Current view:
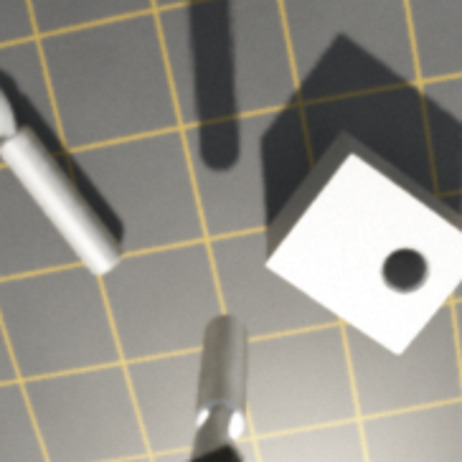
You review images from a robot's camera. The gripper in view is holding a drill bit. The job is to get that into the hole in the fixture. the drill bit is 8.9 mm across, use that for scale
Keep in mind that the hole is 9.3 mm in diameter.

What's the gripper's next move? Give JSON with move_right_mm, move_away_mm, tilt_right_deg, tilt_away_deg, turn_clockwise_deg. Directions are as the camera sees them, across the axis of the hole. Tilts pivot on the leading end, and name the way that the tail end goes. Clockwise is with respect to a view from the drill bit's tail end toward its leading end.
{"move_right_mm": 38.8, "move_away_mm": -4.7, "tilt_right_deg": 0, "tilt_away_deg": 0, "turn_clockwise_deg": 0}
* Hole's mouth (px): [405, 270]
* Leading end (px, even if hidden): [226, 333]
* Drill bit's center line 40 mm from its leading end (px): [219, 431]
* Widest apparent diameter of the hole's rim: 44 px
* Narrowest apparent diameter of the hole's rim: 40 px
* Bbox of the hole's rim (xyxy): [383, 249, 427, 290]
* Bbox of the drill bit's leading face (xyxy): [208, 317, 243, 348]
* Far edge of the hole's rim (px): [407, 290]
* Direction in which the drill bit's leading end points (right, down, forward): [-0.02, -0.35, 0.93]
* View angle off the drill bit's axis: 24.8°
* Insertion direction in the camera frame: [-0.02, -0.35, 0.93]
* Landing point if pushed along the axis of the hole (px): [227, 317]
